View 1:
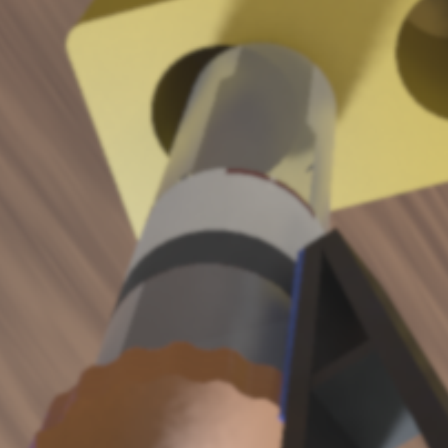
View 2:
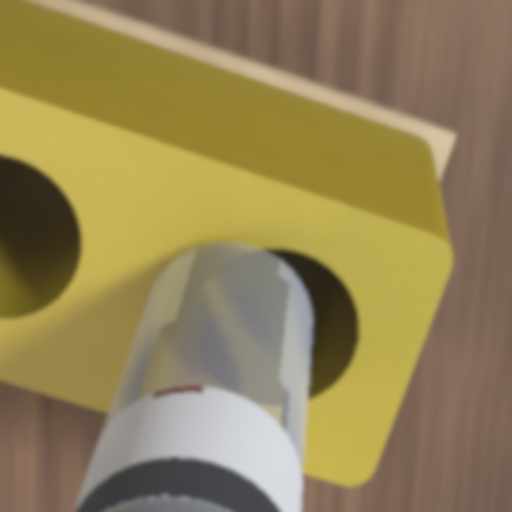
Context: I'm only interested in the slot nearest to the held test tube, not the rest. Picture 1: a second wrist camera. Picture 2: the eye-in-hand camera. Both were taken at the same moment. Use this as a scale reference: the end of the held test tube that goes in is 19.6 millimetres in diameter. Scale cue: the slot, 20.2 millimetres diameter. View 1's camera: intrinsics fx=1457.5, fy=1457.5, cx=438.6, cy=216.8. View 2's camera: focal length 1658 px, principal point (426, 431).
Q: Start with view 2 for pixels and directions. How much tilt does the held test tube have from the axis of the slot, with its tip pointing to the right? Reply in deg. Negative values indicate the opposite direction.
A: 0

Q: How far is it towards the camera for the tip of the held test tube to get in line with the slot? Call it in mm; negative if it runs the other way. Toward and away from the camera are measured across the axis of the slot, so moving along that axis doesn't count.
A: -1.0

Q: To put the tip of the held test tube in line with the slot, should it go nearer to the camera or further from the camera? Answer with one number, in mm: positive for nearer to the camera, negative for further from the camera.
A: -1.0

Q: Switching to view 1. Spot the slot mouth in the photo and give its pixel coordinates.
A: (225, 115)

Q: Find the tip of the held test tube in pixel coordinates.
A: (264, 110)

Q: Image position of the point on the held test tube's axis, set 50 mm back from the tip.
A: (231, 268)

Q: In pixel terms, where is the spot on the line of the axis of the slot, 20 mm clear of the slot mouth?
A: (210, 169)

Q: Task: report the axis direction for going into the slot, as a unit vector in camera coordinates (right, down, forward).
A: [-0.04, -0.39, 0.92]

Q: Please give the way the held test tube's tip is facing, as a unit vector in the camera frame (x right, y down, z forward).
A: [-0.04, -0.39, 0.92]

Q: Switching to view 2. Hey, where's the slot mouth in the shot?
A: (276, 328)

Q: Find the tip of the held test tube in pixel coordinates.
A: (230, 318)

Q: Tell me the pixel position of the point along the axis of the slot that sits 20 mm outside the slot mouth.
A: (268, 389)

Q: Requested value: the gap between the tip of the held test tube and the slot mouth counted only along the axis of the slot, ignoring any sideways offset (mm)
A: 1.9 mm

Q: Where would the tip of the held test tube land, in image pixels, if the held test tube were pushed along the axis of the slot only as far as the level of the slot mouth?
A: (231, 313)

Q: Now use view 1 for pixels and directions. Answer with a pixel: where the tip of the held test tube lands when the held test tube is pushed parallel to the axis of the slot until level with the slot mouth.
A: (265, 106)
